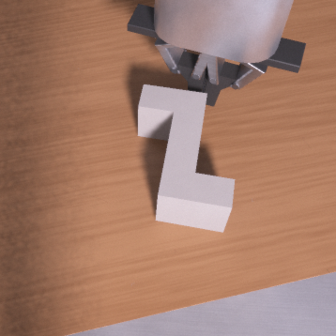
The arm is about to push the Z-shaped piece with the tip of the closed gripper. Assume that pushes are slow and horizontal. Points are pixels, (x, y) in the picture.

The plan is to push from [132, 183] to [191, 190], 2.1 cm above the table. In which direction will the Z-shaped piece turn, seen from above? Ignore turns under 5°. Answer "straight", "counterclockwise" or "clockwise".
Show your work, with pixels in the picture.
In the picture, it goes mostly right.
The center of mass is at [181, 155].
The push's line passes below the center of mass.
Pushing right, below the center of mass, turns it counterclockwise.
Answer: counterclockwise
